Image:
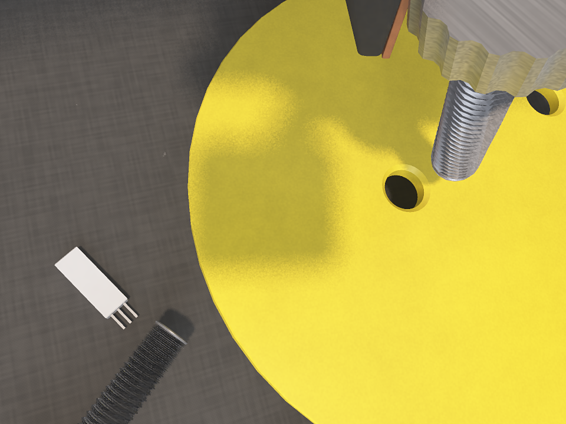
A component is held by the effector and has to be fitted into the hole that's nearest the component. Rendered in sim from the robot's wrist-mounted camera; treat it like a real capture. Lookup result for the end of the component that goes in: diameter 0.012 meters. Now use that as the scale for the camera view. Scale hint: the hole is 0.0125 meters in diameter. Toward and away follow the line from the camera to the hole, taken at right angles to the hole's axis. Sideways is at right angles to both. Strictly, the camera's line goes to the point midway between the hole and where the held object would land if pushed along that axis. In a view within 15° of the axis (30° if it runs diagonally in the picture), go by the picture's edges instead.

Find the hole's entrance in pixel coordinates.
[406, 187]
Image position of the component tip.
[454, 160]
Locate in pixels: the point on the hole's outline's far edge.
[420, 176]
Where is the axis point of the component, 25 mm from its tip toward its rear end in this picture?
[472, 113]
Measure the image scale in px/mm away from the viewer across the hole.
2.9
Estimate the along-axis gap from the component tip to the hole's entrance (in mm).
20.7 mm
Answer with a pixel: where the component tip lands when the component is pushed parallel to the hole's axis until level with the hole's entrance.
[417, 188]
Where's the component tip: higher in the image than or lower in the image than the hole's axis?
lower
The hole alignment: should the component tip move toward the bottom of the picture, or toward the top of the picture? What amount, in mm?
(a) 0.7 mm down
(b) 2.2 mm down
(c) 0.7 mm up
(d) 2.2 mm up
d
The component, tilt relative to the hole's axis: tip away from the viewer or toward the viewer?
away
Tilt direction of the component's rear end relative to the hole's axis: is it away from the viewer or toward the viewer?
toward
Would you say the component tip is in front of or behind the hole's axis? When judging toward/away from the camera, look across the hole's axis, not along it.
behind
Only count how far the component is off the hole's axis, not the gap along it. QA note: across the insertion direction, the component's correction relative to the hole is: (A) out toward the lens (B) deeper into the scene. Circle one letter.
A
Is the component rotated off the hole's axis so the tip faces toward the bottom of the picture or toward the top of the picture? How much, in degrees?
down, 13°
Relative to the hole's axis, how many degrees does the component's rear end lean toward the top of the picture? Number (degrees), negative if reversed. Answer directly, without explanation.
+13
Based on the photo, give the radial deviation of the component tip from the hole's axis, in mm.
3.5 mm
